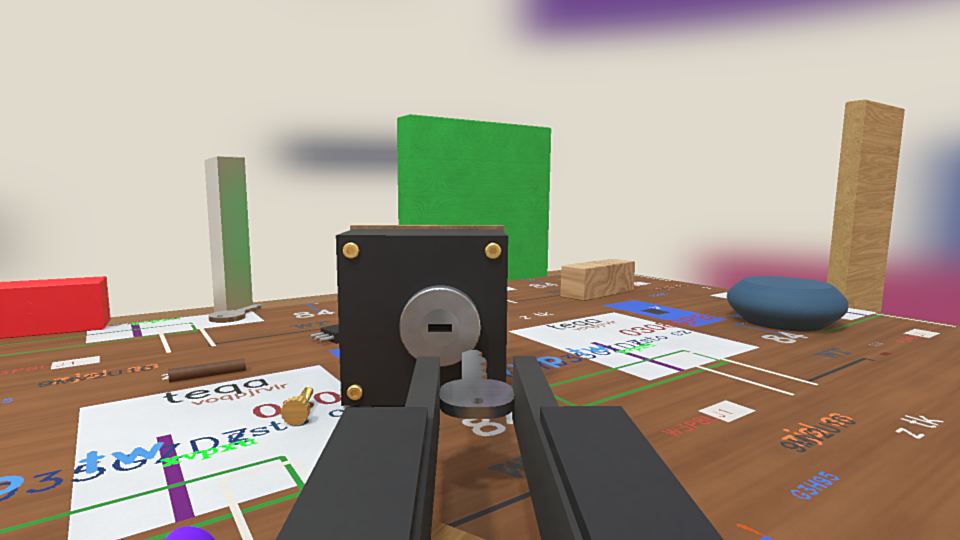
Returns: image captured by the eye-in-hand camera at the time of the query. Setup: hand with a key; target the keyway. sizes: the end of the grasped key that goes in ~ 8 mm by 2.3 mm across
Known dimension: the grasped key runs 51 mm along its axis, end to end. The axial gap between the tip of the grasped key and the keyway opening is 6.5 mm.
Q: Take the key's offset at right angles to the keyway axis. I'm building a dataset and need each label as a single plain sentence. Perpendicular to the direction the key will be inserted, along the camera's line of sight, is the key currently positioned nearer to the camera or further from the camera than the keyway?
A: It is positioned further from the camera.

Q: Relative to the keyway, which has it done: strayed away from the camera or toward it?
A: away

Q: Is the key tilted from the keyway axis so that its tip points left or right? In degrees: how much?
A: 0°

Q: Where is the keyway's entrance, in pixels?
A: [439, 328]

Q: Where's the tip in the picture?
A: [473, 353]

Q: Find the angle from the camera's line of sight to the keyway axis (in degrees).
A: 15°

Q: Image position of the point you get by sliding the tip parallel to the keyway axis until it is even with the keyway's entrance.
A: [472, 347]

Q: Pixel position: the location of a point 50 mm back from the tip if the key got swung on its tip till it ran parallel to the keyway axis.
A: [478, 411]
